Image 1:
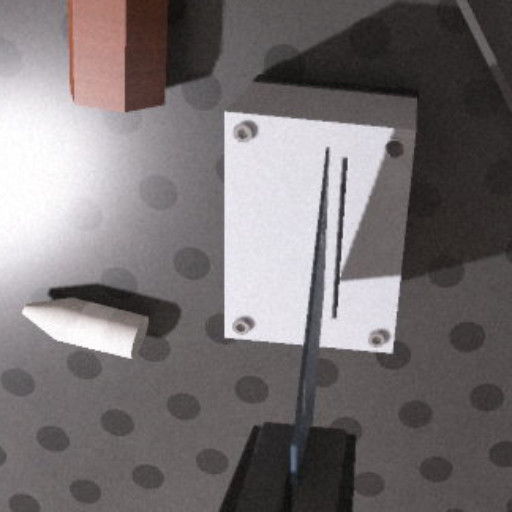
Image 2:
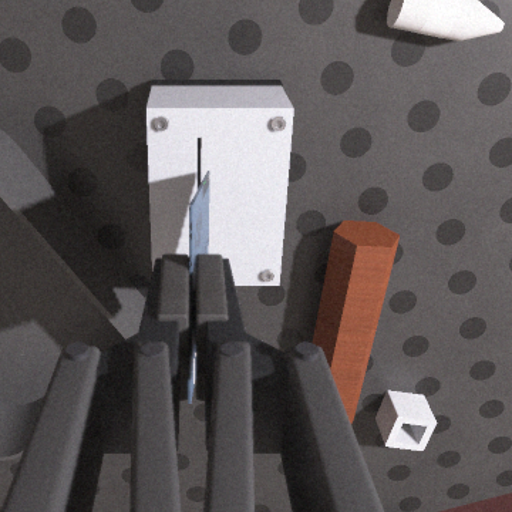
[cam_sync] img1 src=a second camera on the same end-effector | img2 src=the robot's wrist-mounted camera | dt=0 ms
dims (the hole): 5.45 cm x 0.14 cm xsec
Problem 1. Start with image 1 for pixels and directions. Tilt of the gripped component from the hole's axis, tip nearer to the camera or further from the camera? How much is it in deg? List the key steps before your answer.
Tip at [325, 225]
50 mm back along its center line: [310, 369]
If it were straight, that would be at [294, 325]
The difference has a component of 44.0 px further from the camera
At about 3.8 px/mm, that's 44.0 / 3.8 = 11.6 mm
Its rear end leans asin(11.6 / 50) = 13° that way, so its tip points nearer to the camera
Final answer: 13° nearer

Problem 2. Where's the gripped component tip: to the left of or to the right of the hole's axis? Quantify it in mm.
5.4 mm left

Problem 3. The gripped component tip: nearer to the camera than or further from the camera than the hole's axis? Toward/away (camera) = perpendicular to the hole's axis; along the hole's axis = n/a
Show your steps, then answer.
Image 1: tip at [325, 225], hole at [339, 242]
Image 2: tip at [207, 240], hole at [198, 204]
Let g be the gap along the axis, d the offset away from image 1's camera, and s the offset to the right in image 1
s ≈ -5.4 mm
In image 1 it looks -3.5 mm out along the axis: 0.46 g + 0.89 d + 0.02 s = -3.5
In image 2 it looks 13.8 mm out along the axis: 0.39 g - 0.9 d - 0.19 s = 13.8
Solving: g = 10.9 mm, d = -9.5 mm
Final answer: nearer
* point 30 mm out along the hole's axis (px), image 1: [327, 293]
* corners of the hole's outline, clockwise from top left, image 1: [343, 160], [347, 161], [337, 316], [332, 315]
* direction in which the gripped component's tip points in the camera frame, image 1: [-0.03, -0.59, 0.81]
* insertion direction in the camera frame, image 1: [0.02, -0.36, 0.93]
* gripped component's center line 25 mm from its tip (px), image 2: [203, 254]
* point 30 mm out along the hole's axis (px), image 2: [199, 238]
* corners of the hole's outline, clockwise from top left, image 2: [196, 140], [200, 140], [199, 262], [196, 262]
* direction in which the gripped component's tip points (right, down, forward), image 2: [0.08, -0.26, 0.96]
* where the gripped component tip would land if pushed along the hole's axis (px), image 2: [207, 228]
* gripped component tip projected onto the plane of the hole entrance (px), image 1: [330, 210]
